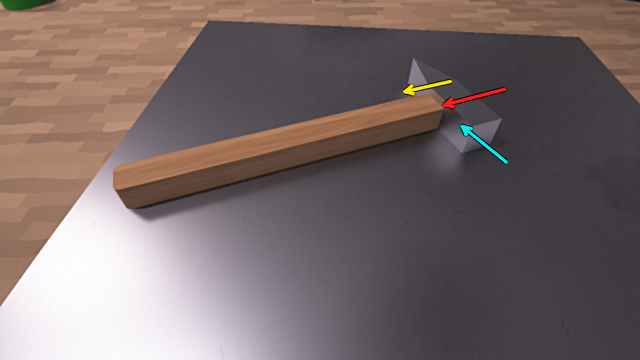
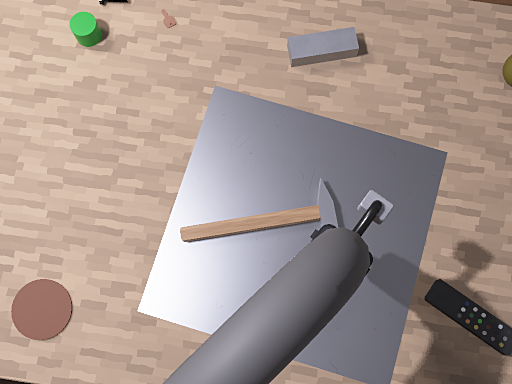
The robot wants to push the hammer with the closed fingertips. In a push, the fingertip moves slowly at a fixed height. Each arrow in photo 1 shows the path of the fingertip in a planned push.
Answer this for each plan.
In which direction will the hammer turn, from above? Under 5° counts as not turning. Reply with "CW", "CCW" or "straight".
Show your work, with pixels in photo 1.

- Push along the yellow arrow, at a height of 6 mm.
Center of mass: (430, 111)
Path: (450, 81) to (404, 91)
Looking along the push, its line passes 40 mm right of the center of mass.
Pushing on the right turns it counterclockwise.
Answer: CCW
